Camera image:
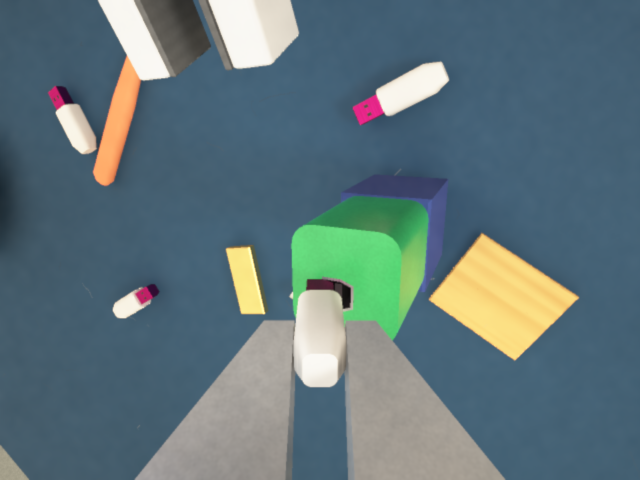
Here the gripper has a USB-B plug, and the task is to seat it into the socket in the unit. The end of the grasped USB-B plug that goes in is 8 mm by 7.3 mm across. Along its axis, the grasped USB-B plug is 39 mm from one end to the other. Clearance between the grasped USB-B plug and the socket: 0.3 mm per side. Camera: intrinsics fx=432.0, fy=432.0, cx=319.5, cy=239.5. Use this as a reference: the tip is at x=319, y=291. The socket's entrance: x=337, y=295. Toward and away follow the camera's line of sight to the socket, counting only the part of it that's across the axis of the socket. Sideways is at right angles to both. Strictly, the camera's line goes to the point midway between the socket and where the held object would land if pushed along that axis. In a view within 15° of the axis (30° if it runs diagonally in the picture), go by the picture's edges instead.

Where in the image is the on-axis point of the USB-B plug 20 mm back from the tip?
x=319, y=325

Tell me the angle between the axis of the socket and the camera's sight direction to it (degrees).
32

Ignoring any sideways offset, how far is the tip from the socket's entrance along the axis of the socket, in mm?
1.5 mm

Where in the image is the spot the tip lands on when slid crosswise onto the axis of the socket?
x=335, y=297

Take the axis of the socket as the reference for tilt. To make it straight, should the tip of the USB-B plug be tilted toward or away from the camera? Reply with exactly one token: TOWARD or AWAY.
TOWARD

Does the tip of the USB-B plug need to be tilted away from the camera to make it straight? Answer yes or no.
no

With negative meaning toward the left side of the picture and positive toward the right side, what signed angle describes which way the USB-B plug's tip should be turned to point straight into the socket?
+17°

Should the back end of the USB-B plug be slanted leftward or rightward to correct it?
It should be slanted leftward.

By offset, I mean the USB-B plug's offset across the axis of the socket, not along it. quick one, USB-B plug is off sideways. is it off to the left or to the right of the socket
to the left

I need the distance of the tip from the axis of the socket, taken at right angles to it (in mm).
4.8
